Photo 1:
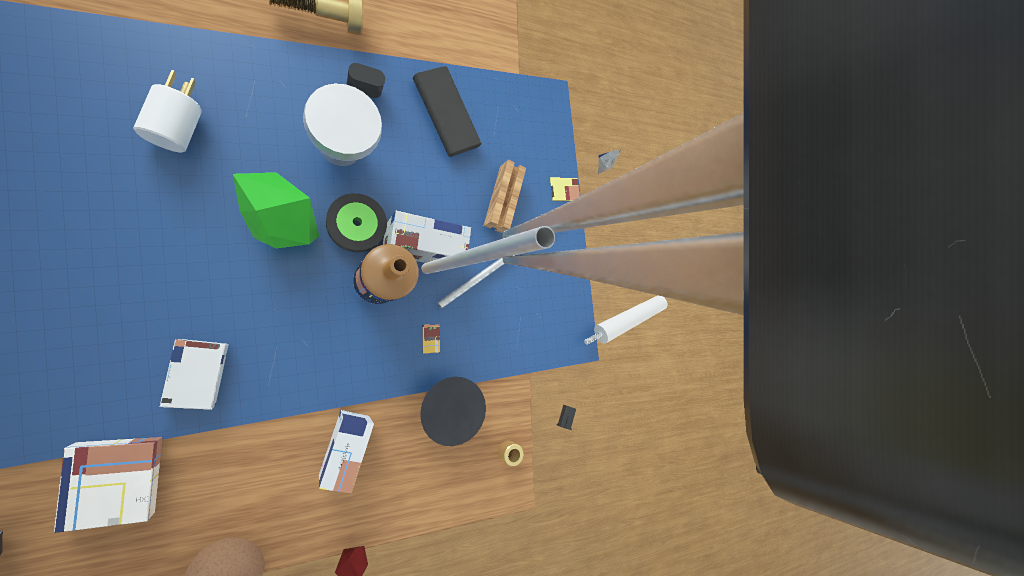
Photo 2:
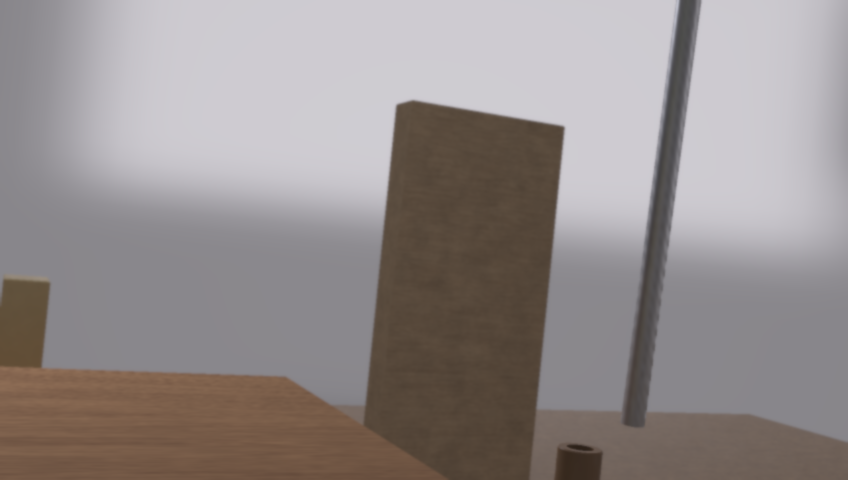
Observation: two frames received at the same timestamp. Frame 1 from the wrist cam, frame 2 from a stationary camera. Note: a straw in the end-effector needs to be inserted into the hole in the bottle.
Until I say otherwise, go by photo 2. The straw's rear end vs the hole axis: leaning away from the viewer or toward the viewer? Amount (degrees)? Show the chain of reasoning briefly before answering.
If it were straight, the straw would be seen about 81° from end-on
It's seen about 78° from end-on
Its rear end leans 81 - 78 = 3° toward the viewer, so its tip points away from the viewer
Answer: 3 degrees toward
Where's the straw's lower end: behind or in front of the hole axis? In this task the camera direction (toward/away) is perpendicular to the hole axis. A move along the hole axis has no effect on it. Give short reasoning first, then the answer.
Photo 2: tip at (632, 424), hole at (580, 447)
Photo 1: tip at (426, 268), hole at (400, 265)
Let g be the gap along the axis, d the offset away from photo 2's camera, and s the offset to the right in photo 2
s ≈ 14.7 mm
In photo 2 it looks 9.1 mm out along the axis: 0.98 g + 0.19 d - 0.01 s = 9.1
In photo 1 it looks 12.8 mm out along the axis: 0.22 g + 0.93 d + 0.29 s = 12.8
Solving: g = 8.0 mm, d = 7.3 mm
Answer: Behind
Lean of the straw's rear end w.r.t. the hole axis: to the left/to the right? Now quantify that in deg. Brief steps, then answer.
Tip at (632, 424)
50 mm back along its center line: (653, 262)
If it were straight, that would be at (648, 261)
The difference has a component of 5.0 px to the right
At about 3.38 px/mm, that's 5.0 / 3.38 = 1.5 mm
Its rear end leans asin(1.5 / 50) = 2° that way, so its tip points to the left
Answer: 2 degrees right
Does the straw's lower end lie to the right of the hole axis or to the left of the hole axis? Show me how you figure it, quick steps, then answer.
Tip at (632, 424), hole at (580, 447)
Gap along the axis ≈ 7.9 mm
Pushed straight in, it lands at (629, 450)
Its miss has a component of 49.6 px to the right
Scale that way ≈ 3.37 px/mm
Offset = 49.6 / 3.37 = 14.7 mm
Answer: Right
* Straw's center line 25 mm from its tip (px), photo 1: (436, 266)
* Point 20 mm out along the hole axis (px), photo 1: (405, 261)
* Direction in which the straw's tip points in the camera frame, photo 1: [-0.41, 0.02, 0.91]
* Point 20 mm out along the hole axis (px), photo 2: (586, 381)
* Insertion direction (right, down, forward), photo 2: [-0.10, 0.99, -0.01]
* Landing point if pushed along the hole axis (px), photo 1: (424, 269)
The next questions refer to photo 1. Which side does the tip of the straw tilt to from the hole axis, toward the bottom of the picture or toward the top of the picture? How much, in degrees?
3 degrees up
